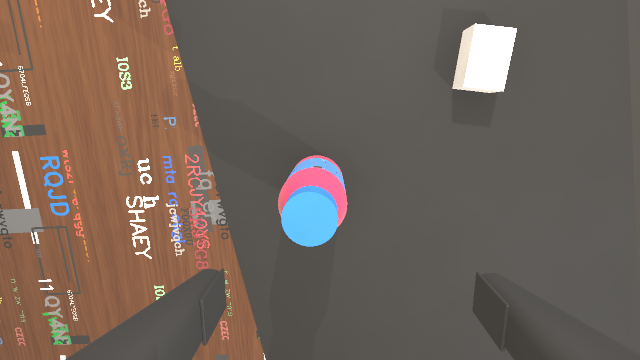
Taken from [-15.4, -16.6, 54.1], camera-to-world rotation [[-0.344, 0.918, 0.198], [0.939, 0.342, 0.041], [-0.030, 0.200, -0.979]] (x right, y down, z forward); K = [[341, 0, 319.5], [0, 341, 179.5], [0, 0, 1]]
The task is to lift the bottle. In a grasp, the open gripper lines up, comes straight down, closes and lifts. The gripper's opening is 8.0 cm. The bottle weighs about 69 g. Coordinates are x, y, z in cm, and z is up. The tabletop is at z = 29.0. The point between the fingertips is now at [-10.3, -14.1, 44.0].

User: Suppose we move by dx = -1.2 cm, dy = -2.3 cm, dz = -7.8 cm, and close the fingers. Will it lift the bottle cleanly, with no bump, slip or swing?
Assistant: No

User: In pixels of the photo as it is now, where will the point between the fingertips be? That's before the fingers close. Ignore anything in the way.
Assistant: [309, 181]

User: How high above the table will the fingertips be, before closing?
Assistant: 7.2 cm

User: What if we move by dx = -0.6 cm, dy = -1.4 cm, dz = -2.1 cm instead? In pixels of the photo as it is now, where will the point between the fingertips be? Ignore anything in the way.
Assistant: [316, 234]

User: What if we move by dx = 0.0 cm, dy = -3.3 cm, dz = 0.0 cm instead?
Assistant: [251, 255]
